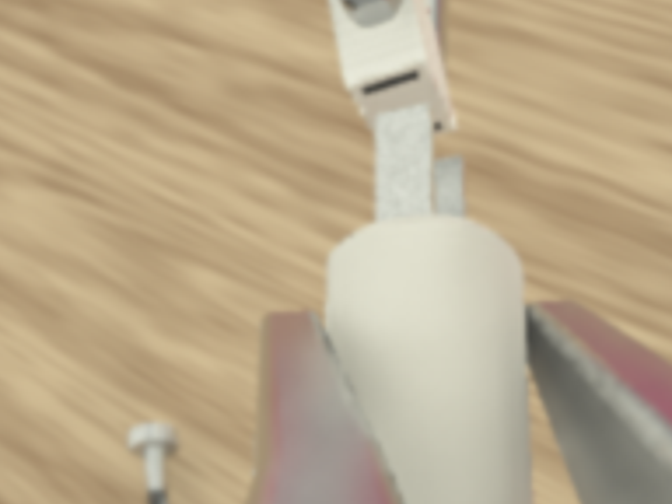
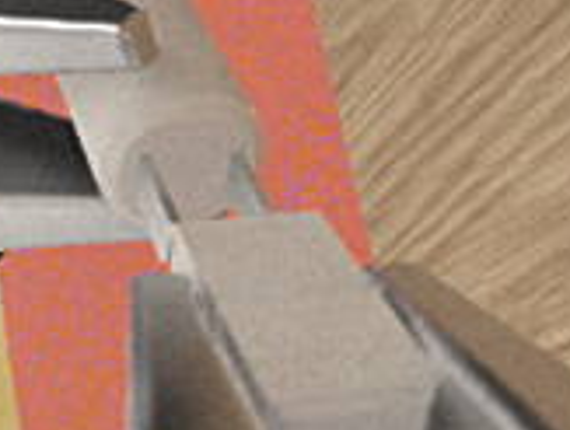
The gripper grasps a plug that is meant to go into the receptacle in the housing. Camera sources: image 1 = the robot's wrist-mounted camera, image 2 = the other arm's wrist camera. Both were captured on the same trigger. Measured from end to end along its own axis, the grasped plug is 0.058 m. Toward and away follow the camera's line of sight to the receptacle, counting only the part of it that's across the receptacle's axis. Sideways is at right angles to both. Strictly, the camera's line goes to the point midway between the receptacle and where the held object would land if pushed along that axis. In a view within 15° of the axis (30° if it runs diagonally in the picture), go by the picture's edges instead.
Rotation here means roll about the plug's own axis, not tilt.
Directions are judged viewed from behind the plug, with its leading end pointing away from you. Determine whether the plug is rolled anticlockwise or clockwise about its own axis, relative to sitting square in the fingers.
Anticlockwise
